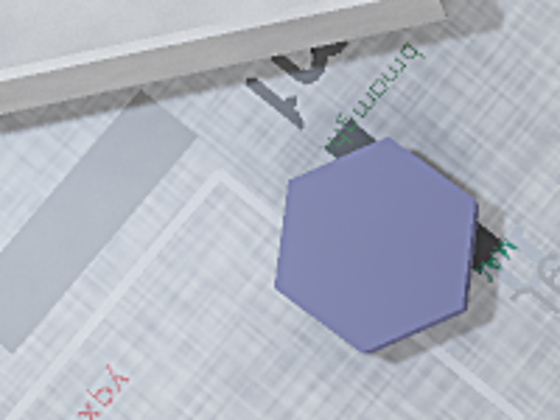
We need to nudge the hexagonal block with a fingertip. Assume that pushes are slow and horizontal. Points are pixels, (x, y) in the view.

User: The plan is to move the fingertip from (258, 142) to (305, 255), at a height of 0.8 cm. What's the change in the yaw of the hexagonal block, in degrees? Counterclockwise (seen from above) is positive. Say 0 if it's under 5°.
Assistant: 20
